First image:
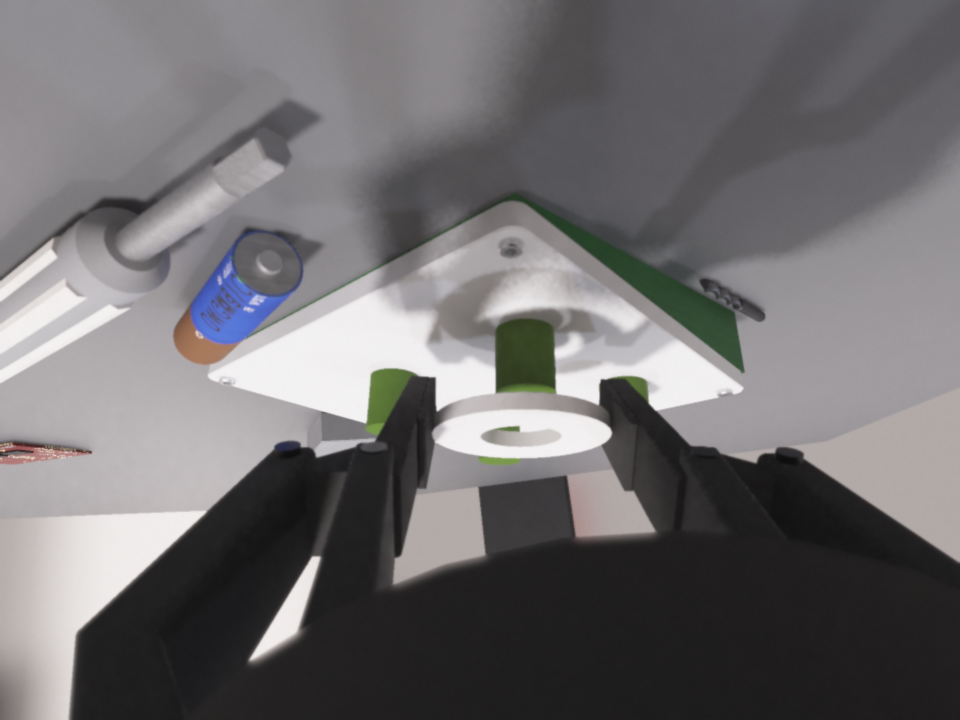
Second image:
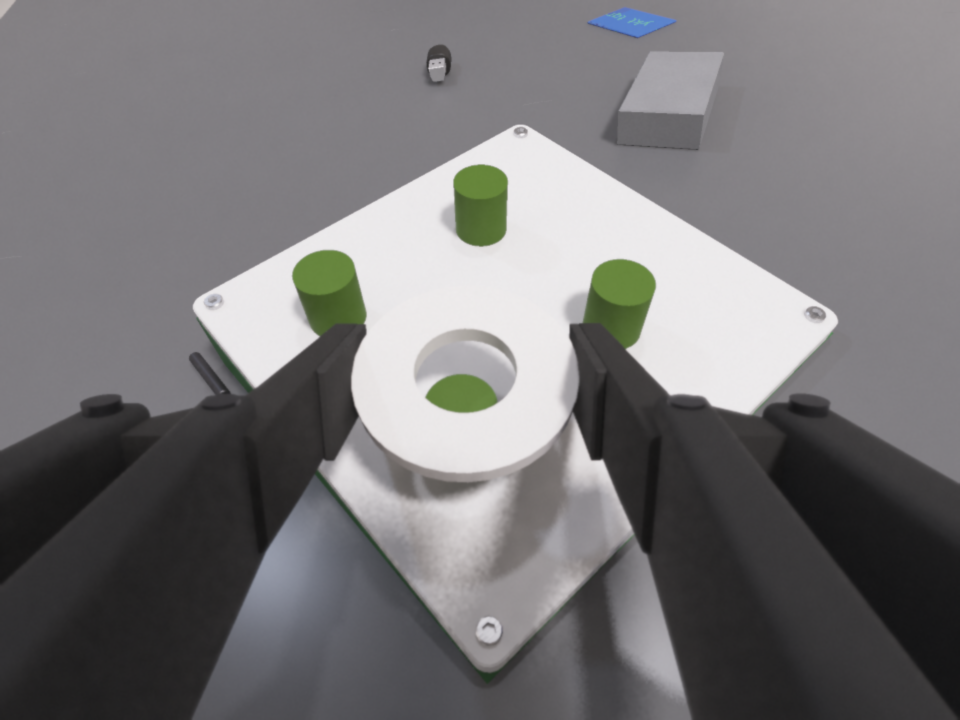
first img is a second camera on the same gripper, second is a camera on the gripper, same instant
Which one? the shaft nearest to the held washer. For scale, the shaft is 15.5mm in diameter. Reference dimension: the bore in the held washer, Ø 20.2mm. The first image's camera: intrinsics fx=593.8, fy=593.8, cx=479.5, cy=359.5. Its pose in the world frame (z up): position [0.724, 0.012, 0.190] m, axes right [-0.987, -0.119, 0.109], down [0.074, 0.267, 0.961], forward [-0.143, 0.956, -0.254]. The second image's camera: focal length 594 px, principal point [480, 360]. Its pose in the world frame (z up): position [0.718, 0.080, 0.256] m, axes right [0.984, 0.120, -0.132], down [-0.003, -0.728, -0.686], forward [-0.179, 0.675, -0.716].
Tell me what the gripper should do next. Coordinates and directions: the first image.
It's lined up and straight, so push it straight on.
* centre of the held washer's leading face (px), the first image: [520, 420]
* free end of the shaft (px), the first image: [525, 394]
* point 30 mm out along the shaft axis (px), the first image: [528, 516]
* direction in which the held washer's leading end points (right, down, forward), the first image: [0.01, -0.92, 0.39]
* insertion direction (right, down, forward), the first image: [0.01, -0.92, 0.39]
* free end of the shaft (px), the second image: [460, 404]
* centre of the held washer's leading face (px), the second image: [466, 380]
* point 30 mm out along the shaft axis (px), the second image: [453, 309]
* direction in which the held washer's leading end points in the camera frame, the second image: [0.01, 0.59, 0.81]
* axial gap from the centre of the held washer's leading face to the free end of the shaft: 6 mm
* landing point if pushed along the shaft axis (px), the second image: [467, 398]
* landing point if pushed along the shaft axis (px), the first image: [520, 396]
